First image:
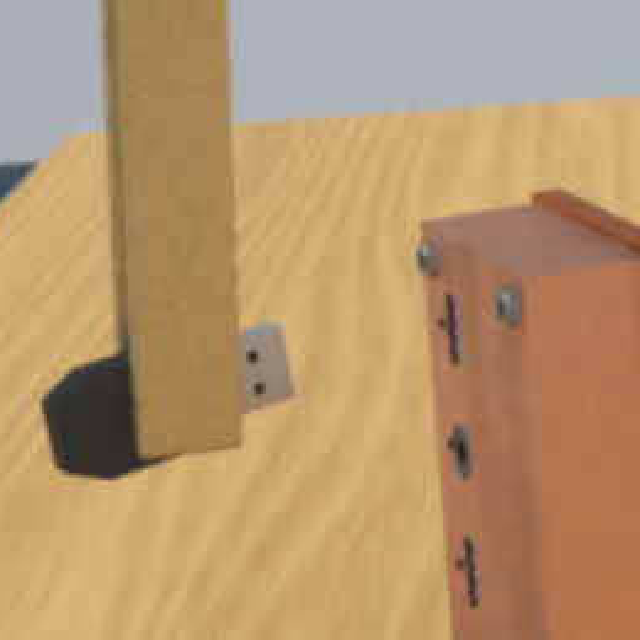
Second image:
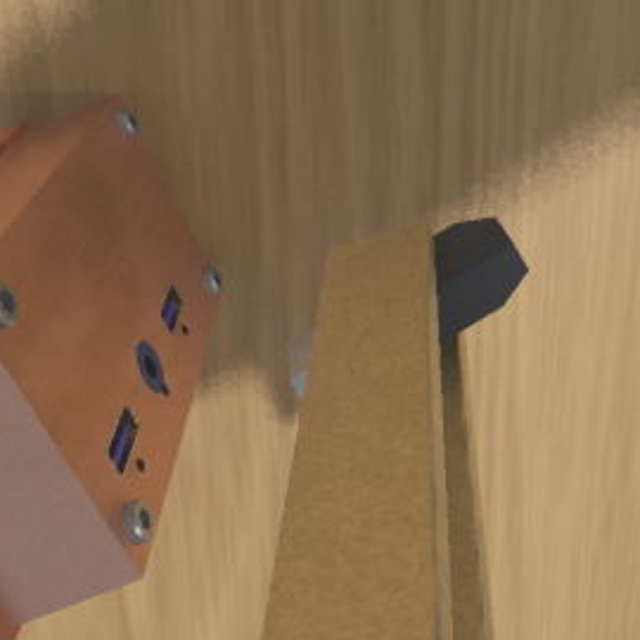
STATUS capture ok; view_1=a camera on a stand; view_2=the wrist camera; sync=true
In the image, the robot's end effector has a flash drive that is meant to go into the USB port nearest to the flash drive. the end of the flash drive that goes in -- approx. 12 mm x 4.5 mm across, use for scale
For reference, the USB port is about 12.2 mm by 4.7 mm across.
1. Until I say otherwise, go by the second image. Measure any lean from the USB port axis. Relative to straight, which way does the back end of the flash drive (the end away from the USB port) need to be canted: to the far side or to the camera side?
Camera side
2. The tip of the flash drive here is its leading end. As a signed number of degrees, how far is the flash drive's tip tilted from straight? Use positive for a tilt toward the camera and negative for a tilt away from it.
+2°
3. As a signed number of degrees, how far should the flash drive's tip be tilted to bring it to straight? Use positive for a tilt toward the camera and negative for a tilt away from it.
-2°
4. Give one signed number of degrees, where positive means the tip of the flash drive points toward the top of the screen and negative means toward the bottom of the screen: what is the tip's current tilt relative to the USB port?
-10
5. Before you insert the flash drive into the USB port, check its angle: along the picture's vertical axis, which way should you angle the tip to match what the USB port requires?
Up
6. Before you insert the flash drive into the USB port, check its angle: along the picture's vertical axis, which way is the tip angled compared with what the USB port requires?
Down
